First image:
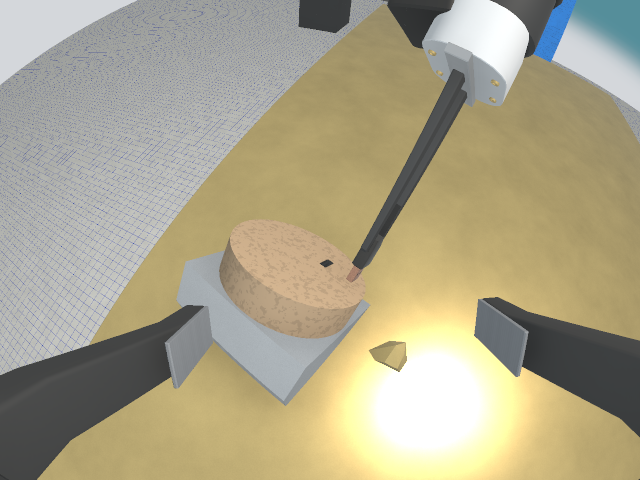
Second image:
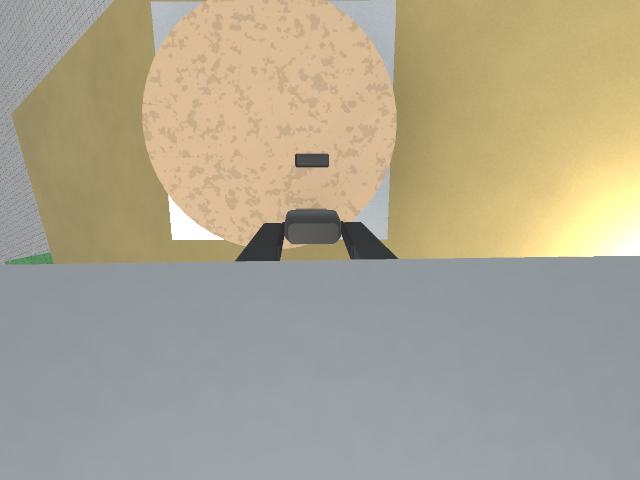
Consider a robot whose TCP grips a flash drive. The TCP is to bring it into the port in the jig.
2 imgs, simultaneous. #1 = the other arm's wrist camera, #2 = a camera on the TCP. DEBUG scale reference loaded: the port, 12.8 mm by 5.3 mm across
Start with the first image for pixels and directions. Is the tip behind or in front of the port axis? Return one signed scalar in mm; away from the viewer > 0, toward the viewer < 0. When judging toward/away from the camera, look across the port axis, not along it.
-5.3
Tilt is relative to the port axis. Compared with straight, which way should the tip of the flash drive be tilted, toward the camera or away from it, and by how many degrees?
Away from the camera, 2.7°
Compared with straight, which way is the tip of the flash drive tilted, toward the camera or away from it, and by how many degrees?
Toward the camera, 2.7°
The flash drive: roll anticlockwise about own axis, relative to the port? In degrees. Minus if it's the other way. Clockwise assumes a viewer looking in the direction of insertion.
0.0
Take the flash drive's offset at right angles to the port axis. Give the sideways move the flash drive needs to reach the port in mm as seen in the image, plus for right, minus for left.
-19.6 mm
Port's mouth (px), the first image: (326, 263)
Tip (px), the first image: (351, 278)
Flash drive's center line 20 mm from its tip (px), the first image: (366, 253)
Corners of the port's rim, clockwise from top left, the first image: (319, 263), (327, 259), (334, 263), (325, 267)
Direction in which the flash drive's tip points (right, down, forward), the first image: [-0.44, 0.83, 0.35]
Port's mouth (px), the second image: (312, 160)
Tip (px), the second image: (311, 214)
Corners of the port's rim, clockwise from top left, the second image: (295, 153), (328, 153), (328, 167), (295, 167)
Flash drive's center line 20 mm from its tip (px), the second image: (312, 225)
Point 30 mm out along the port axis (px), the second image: (309, 166)
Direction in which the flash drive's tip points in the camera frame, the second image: [-0.04, -0.24, 0.97]
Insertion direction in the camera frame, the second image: [0.01, -0.24, 0.97]
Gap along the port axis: 1.7 mm
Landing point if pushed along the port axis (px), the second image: (311, 213)
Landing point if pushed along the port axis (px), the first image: (350, 280)
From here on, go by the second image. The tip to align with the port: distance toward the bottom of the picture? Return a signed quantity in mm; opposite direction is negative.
-20.3
